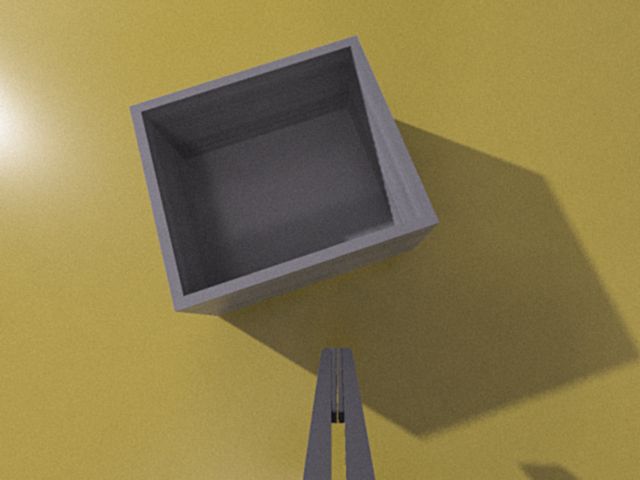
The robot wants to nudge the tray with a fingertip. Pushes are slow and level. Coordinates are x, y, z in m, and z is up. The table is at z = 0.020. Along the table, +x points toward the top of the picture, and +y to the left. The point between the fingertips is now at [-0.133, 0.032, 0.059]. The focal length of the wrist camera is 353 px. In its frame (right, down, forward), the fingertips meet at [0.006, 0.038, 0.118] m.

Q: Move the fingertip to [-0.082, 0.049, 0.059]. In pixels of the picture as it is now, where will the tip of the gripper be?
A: [289, 209]

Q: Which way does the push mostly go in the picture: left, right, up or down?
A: up

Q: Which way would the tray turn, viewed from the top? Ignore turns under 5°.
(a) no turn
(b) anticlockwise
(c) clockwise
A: a

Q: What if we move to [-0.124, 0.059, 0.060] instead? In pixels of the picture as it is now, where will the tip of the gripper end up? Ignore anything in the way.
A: [258, 323]

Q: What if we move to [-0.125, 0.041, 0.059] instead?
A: [311, 327]

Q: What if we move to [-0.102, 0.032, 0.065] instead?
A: [335, 256]

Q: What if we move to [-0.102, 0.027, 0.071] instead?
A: [352, 254]

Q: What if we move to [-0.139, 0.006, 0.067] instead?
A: [422, 373]

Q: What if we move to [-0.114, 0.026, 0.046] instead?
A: [352, 297]

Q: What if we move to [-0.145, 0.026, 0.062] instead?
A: [358, 390]

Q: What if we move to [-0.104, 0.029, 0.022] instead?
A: [344, 281]
